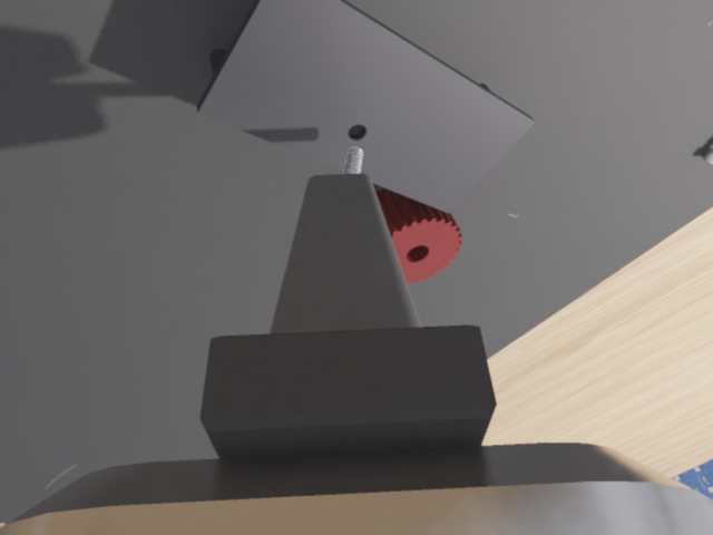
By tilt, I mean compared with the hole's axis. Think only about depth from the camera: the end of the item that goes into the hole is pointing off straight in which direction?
Away from the camera
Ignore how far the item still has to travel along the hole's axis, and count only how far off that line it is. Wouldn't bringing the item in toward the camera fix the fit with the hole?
No
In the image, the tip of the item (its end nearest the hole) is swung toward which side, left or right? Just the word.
right
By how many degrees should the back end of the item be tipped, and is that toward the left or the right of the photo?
20°, toward the right.
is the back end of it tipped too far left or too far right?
left
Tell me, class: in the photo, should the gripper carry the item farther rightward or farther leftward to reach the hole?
It should carry it farther rightward.
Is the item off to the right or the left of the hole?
It's off to the left.
